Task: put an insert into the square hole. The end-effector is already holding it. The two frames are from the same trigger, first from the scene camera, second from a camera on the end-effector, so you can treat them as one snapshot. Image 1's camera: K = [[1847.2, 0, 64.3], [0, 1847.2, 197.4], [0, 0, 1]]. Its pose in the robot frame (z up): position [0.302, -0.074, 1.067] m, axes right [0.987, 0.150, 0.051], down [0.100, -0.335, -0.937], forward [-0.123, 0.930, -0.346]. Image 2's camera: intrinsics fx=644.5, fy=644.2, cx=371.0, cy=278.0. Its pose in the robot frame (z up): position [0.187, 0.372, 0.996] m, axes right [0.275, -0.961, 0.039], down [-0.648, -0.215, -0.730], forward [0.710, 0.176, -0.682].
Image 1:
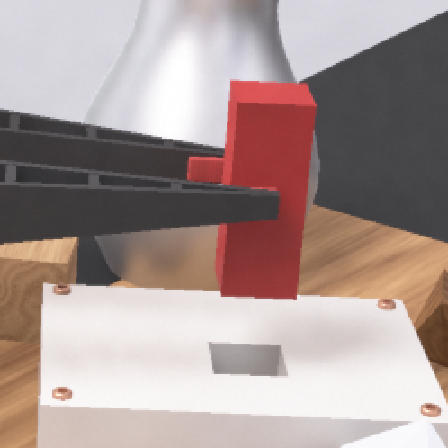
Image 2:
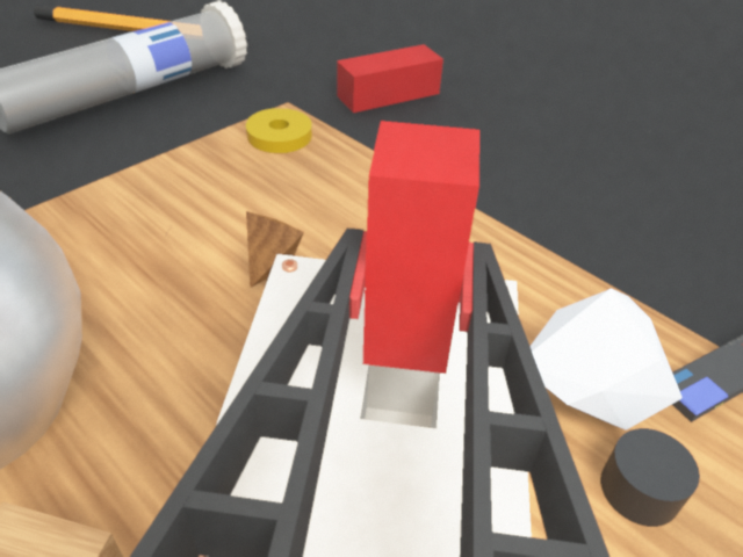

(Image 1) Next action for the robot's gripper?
It's lined up and straight, so slide it straight in.
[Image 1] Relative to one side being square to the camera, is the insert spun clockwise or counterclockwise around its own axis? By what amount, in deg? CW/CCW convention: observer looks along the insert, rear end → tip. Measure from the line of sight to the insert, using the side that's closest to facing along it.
7.8 deg counterclockwise
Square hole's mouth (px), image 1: [247, 359]
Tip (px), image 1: [254, 283]
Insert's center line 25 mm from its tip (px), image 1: [263, 196]
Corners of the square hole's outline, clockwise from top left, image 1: [207, 342], [280, 345], [288, 377], [213, 373]
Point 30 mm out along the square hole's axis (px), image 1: [257, 257]
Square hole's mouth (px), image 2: [401, 392]
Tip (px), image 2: [407, 338]
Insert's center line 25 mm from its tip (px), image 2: [415, 262]
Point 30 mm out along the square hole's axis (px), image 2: [410, 317]
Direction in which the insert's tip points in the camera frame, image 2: [-0.03, 0.73, 0.68]
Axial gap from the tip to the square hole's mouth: 22.4 mm
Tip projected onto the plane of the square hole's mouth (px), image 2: [401, 392]
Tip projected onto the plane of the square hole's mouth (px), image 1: [247, 359]
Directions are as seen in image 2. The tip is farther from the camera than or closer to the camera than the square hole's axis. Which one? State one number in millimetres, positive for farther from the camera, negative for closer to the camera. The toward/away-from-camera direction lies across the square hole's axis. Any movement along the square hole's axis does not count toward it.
0.0
